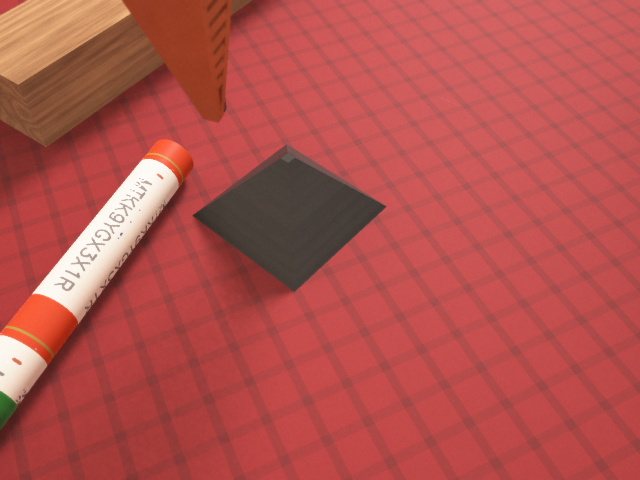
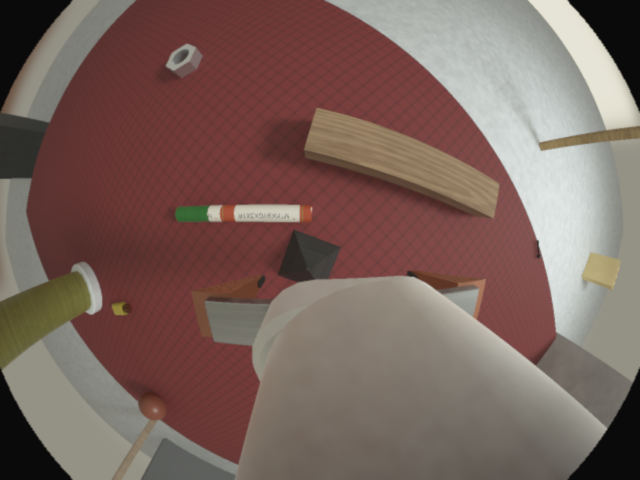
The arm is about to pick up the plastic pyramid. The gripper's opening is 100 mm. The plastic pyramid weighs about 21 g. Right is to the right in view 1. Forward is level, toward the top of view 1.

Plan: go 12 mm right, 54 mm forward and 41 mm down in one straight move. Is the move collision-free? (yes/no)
yes
